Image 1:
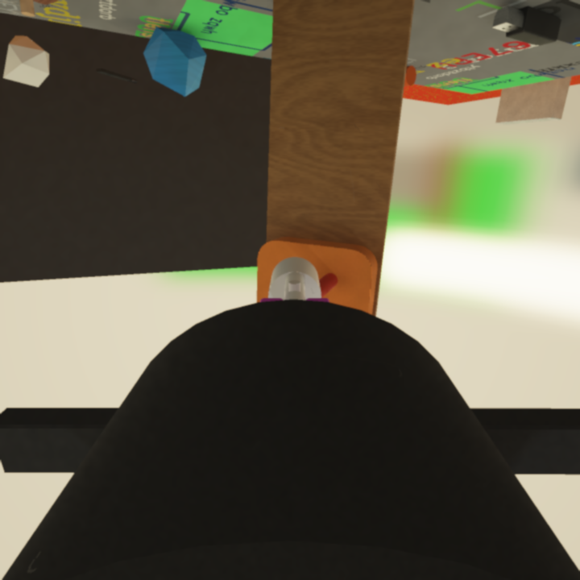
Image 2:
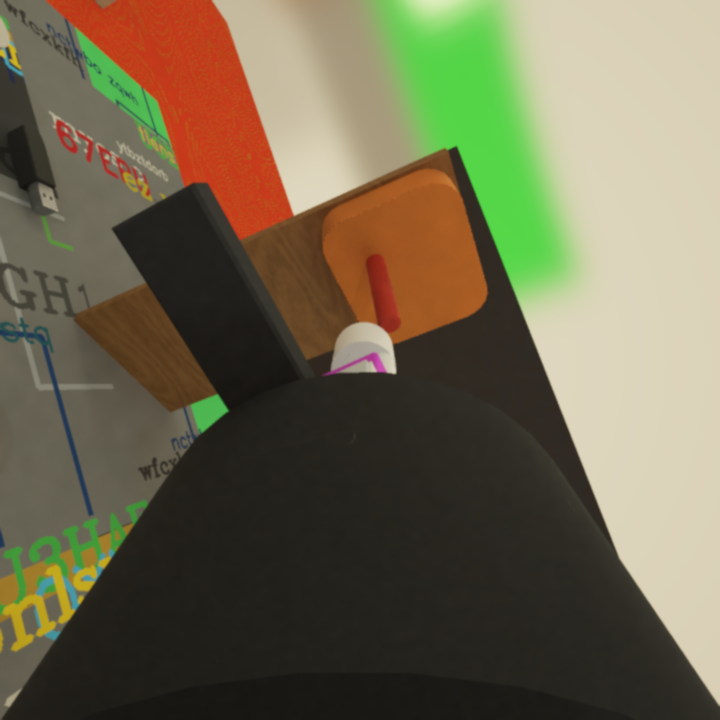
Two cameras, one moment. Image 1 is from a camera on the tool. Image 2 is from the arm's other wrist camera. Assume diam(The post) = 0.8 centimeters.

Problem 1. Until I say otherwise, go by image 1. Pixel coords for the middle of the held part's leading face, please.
(294, 279)
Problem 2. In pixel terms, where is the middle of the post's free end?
(303, 302)
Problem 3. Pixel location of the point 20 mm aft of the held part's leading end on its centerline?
(294, 296)
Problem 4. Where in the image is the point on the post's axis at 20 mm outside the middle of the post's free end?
(285, 317)
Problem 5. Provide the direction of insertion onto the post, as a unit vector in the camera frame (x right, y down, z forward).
[0.38, -0.26, 0.89]
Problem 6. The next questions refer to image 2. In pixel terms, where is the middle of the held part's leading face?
(363, 349)
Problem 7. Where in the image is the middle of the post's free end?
(389, 325)
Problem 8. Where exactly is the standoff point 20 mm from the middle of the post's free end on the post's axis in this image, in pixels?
(398, 363)
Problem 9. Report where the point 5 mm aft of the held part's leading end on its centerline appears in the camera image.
(363, 354)
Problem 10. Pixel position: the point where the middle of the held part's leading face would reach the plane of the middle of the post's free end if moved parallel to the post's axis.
(362, 343)
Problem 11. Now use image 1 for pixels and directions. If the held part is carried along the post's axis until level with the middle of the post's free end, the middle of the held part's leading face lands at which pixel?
(298, 277)
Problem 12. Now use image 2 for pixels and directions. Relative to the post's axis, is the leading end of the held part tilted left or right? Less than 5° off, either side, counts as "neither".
neither
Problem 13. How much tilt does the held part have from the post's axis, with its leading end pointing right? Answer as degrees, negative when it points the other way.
+2
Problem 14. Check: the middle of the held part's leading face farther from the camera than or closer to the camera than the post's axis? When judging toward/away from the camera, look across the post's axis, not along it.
farther
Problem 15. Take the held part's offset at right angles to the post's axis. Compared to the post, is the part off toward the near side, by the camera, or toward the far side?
Toward the far side, 5.5 mm.
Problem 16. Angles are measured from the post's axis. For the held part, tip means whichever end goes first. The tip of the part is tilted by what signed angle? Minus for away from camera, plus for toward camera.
-22°
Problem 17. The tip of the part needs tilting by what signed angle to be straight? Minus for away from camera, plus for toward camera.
+22°
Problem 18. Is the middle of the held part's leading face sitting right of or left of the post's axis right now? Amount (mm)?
left, 10.3 mm
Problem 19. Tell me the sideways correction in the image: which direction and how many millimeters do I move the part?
Right, 10.3 mm
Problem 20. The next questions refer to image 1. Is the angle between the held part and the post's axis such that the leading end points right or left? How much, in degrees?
left, 21°
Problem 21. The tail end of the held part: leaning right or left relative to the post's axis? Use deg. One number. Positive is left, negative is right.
-21
